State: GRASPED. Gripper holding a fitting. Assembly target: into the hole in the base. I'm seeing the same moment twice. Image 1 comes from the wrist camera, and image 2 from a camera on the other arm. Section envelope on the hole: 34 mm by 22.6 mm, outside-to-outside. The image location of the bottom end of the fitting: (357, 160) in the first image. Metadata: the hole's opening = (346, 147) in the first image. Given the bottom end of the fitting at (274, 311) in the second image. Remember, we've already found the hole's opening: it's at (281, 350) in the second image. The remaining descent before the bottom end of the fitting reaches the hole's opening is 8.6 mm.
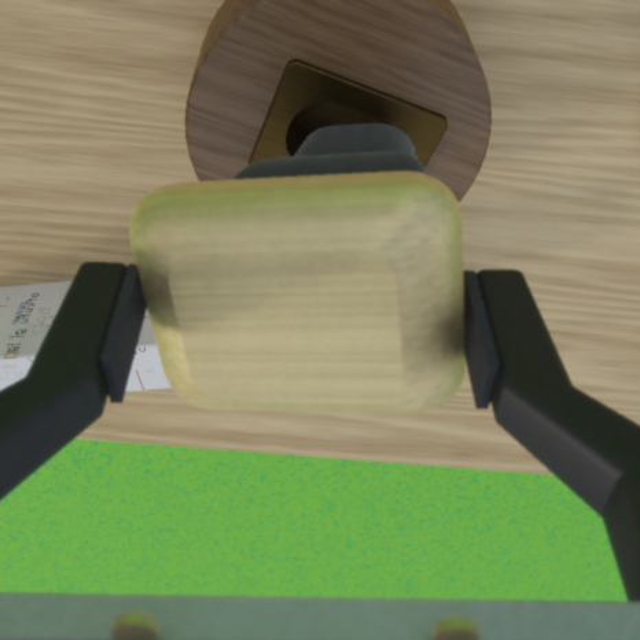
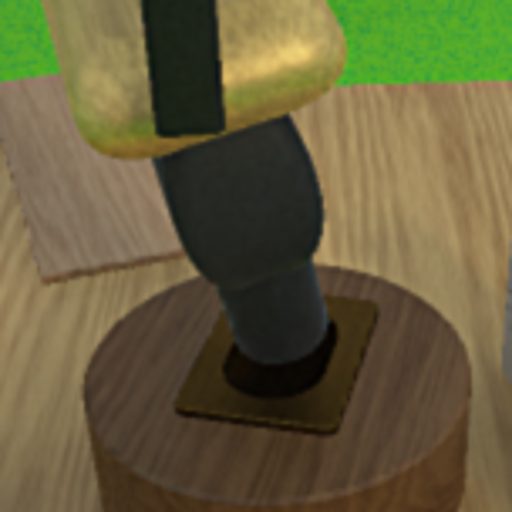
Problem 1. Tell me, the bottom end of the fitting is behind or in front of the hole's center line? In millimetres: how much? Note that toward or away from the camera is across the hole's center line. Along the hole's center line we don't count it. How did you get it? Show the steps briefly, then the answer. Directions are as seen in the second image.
The second image: tip at (274, 311), hole at (281, 350)
The first image: tip at (357, 160), hole at (346, 147)
Let g be the gap along the axis, d the offset away from the second image's camera, and s the offset to the right in the second image
s ≈ -1.0 mm
In the second image it looks 8.5 mm out along the axis: 0.8 g + 0.6 d = 8.5
In the first image it looks 2.8 mm across the axis (right is positive): 0.99 d - 0.17 s = 2.8
Solving: g = 8.6 mm, d = 2.7 mm
Final answer: 2.7 mm behind

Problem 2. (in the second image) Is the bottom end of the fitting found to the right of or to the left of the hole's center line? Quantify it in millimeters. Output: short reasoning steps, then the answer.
Tip at (274, 311), hole at (281, 350)
Gap along the axis ≈ 8.6 mm
Pushed straight in, it lands at (276, 343)
Its miss has a component of 4.7 px to the left
Scale that way ≈ 4.56 px/mm
Offset = 4.7 / 4.56 = 1.0 mm
Final answer: 1.0 mm left

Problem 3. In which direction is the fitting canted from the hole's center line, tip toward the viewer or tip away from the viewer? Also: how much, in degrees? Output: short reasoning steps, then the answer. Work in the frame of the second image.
If it were straight, the fitting would be seen about 55° from end-on
It's seen about 44° from end-on
Its tail end leans 55 - 44 = 11° toward the viewer, so its tip points away from the viewer
Final answer: 11° away

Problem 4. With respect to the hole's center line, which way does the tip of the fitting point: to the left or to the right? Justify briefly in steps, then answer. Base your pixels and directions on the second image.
Tip at (274, 311)
30 mm back along its center line: (244, 211)
If it were straight, that would be at (268, 190)
The difference has a component of 24.9 px to the left
At about 4.99 px/mm, that's 24.9 / 4.99 = 5.0 mm
Its tail end leans asin(5.0 / 30) = 10° that way, so its tip points to the right
Final answer: Right

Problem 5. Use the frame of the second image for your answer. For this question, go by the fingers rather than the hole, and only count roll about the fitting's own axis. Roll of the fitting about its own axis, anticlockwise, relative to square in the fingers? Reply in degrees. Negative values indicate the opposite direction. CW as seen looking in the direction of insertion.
8

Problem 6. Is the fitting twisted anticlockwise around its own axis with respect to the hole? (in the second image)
Yes

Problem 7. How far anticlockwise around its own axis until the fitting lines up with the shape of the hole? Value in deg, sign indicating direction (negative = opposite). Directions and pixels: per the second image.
-30

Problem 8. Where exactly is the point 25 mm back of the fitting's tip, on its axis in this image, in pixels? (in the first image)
(343, 195)

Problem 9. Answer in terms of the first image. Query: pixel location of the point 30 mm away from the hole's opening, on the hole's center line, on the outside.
(350, 207)

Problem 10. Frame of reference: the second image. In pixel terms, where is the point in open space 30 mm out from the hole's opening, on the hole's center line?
(275, 233)

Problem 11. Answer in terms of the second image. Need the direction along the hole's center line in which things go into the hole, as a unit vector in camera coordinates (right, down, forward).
[0.01, 0.82, 0.57]

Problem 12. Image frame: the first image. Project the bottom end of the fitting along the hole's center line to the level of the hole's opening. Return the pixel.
(356, 144)
